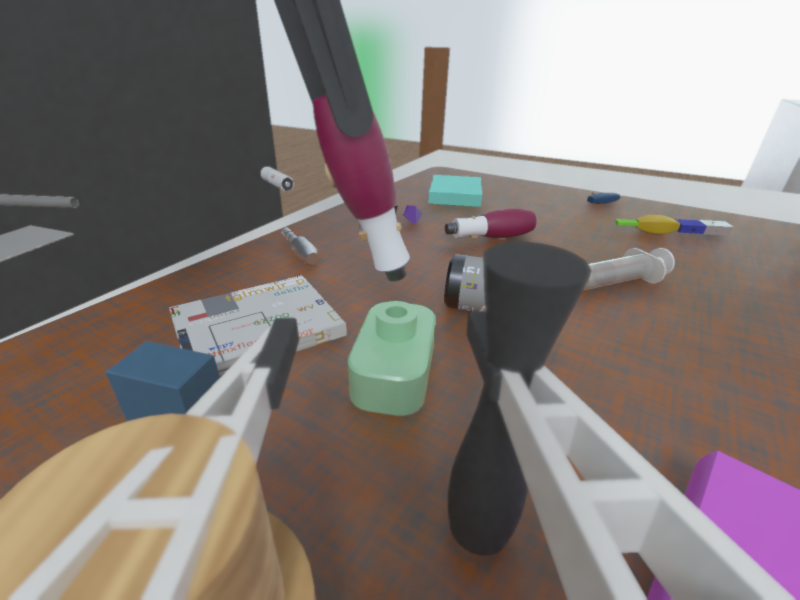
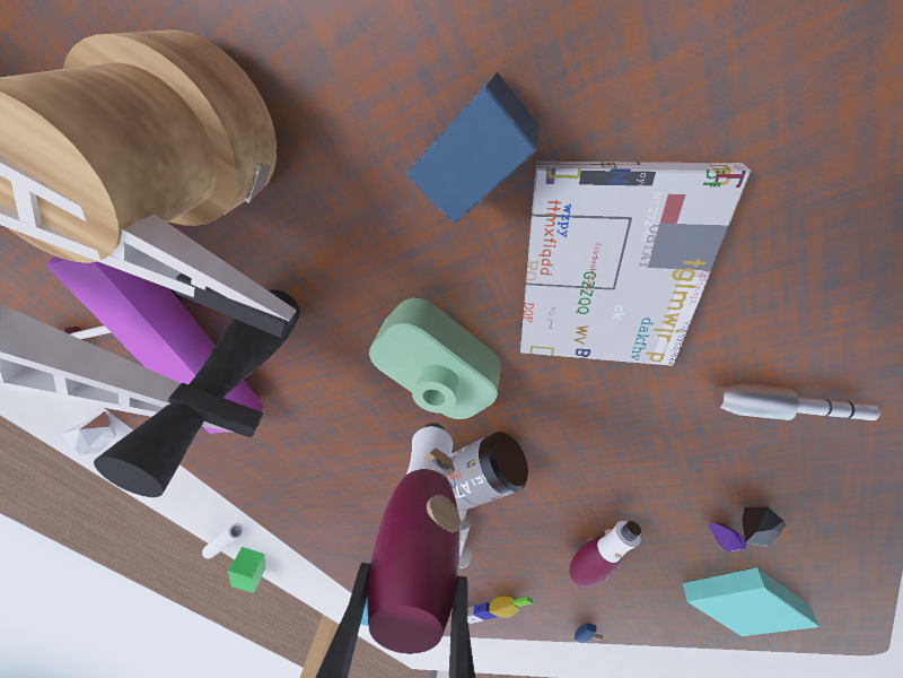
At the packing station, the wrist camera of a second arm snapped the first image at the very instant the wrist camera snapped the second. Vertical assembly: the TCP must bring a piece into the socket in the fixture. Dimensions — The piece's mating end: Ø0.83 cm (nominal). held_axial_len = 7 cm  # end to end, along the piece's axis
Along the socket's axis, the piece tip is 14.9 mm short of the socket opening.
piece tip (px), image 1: (397, 276)
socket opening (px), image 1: (396, 311)
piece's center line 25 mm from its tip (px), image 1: (378, 220)
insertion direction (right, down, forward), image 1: [-0.02, 0.85, 0.52]
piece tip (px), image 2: (434, 431)
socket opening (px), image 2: (434, 397)
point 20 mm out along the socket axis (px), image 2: (422, 438)
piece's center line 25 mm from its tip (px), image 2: (427, 479)
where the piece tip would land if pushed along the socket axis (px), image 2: (442, 402)
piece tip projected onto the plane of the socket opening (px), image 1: (396, 307)

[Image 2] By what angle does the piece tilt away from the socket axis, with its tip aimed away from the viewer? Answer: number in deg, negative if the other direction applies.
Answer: 17

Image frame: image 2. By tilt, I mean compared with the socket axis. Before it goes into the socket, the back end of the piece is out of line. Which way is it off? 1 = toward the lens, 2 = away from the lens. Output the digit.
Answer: 1

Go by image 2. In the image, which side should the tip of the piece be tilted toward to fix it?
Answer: Right

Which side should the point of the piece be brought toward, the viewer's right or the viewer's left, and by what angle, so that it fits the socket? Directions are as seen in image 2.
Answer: The viewer's right, 4°

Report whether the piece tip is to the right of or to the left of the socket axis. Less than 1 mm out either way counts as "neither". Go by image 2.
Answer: right

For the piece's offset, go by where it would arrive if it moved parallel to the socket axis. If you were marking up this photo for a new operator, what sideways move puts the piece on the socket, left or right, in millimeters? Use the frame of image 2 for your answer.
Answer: Left, 3.6 mm

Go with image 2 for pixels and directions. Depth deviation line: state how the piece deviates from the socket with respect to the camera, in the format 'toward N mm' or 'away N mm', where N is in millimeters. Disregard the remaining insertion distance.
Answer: away 1.1 mm

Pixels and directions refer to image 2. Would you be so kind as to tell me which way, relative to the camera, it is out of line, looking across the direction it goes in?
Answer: Away from the camera

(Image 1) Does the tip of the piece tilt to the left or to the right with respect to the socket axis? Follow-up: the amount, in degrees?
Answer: 18 degrees right

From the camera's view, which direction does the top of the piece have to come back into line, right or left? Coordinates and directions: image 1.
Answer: Right

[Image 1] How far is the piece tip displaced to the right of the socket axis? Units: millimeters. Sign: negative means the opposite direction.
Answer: -0.1

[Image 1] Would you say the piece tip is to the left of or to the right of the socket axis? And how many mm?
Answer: 0.1 mm left
